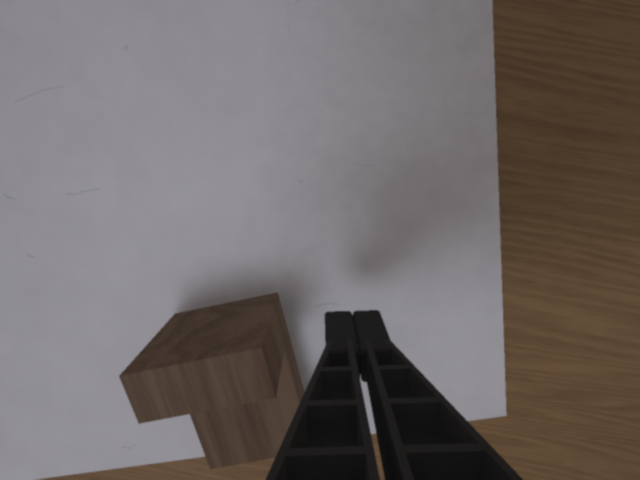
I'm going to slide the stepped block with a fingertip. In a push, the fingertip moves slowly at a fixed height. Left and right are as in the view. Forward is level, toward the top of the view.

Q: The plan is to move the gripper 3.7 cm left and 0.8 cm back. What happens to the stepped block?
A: It slides, and turns counterclockwise by about 20° (seen from above).
